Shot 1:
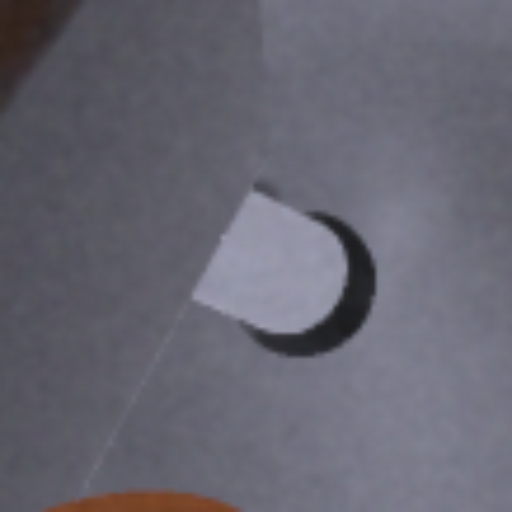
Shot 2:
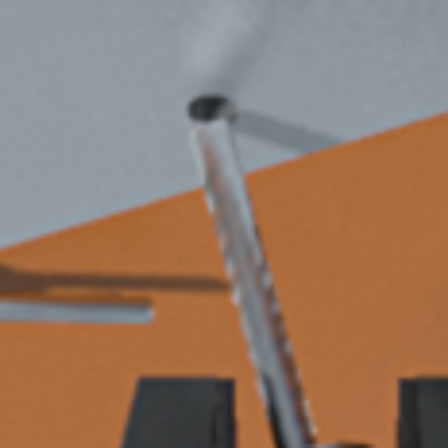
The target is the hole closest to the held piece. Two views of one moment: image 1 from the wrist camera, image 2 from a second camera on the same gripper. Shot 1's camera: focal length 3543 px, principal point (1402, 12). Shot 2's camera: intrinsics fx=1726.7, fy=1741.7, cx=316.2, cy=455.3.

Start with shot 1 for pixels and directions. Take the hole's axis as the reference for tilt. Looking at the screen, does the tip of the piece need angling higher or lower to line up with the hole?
Higher

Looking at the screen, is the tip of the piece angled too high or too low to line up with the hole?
Too low

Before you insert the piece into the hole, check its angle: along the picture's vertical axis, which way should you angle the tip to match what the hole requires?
Up

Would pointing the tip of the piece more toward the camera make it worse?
Yes

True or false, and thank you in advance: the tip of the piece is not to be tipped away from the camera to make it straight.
False
